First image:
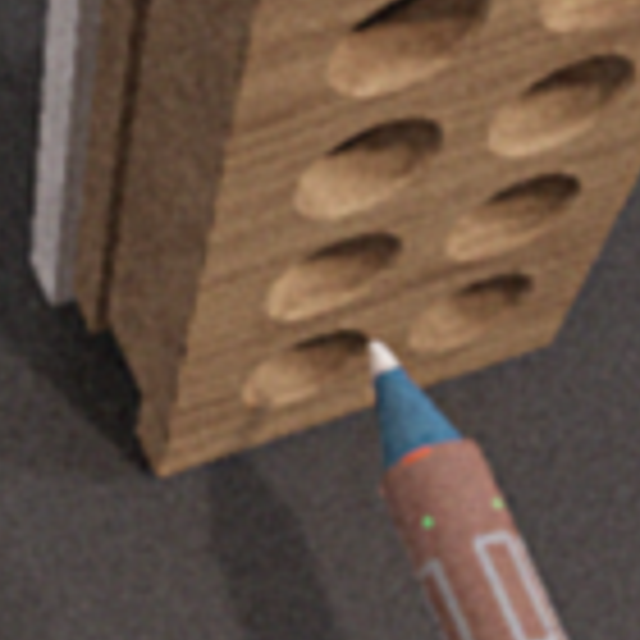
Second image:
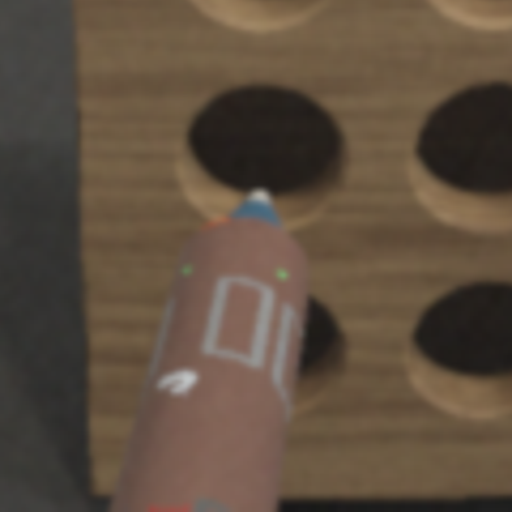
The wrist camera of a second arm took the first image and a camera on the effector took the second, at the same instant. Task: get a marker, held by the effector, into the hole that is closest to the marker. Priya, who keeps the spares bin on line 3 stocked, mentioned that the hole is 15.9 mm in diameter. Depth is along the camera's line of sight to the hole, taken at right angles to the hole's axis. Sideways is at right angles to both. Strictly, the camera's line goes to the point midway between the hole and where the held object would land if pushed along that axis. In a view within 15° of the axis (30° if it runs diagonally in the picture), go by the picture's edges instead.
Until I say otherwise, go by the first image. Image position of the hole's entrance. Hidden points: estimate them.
x=334, y=276
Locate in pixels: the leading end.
x=373, y=344
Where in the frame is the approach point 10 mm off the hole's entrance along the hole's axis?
x=371, y=348
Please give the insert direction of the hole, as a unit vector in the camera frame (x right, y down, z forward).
[-0.36, -0.86, 0.37]
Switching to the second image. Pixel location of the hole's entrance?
x=262, y=160
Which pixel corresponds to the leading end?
x=259, y=196
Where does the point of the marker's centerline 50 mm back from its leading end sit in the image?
x=201, y=472
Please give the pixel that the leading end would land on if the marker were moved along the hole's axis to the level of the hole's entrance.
x=261, y=149
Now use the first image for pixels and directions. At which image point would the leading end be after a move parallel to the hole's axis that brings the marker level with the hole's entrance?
x=336, y=271
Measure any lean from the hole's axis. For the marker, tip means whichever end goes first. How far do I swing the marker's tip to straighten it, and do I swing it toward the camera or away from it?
4°, toward the camera
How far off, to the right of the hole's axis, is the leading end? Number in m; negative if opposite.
+0.0004
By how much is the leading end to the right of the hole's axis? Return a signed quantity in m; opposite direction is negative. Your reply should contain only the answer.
+0.0004
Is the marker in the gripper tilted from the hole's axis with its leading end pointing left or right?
right
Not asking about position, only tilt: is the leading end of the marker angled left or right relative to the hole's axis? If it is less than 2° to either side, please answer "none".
right
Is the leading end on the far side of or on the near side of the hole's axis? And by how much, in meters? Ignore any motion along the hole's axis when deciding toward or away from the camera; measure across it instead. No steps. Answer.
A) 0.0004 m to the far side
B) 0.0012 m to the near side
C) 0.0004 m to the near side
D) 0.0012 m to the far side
B
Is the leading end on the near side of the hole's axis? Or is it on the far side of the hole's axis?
near side
